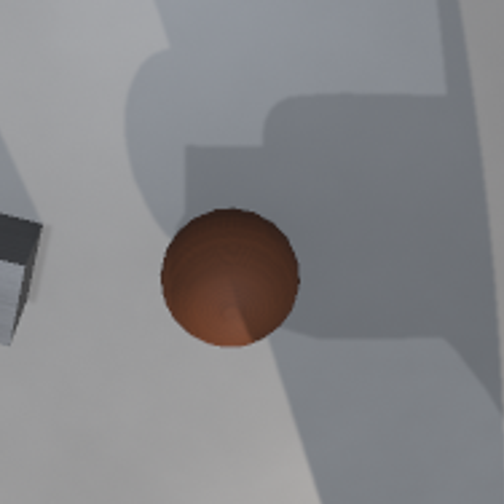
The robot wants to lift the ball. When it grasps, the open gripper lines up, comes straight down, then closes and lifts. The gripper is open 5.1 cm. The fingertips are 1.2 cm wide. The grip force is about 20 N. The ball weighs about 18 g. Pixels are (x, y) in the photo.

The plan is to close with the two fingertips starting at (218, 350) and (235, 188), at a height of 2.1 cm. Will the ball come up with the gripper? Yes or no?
Yes
